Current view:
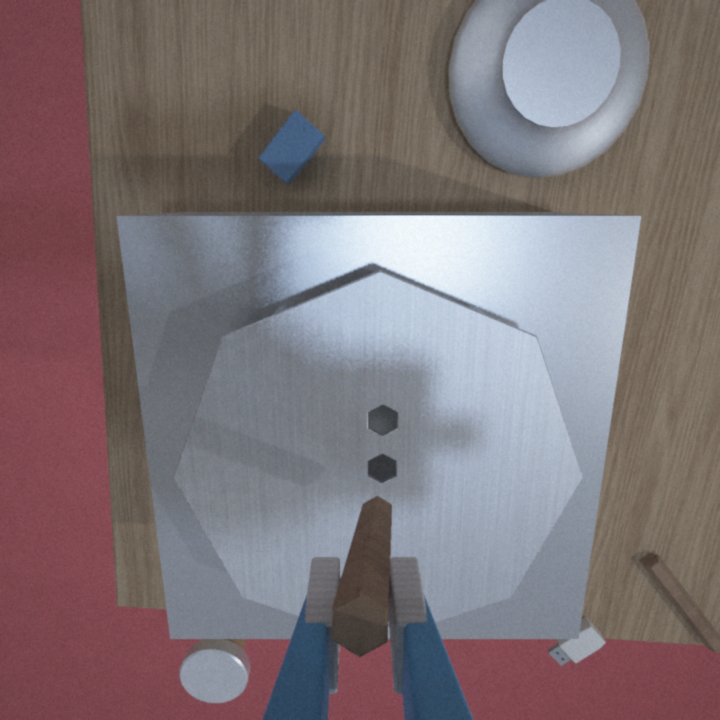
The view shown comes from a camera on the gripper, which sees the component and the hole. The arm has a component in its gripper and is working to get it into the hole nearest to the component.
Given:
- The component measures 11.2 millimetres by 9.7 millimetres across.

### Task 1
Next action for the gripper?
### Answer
Swing the component's rear end 3° to the right and 20° away from the viewer, pivoting on its tip. Move the component 2.8 mm to the right and 5.5 mm toward the viewer. Then push it straight in.

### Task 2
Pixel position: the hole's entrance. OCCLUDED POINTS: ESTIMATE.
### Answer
(382,469)

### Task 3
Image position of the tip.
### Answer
(377,512)

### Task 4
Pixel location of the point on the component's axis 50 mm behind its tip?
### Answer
(369,561)

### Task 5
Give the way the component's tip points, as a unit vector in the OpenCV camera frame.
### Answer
[0.07, 0.06, 1.00]

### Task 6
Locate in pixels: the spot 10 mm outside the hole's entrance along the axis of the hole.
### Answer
(383,483)

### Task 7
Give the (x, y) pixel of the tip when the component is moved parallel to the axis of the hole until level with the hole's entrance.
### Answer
(375,482)

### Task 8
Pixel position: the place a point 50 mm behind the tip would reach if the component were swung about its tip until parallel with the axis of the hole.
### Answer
(384,629)

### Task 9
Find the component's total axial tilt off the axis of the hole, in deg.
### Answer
20°
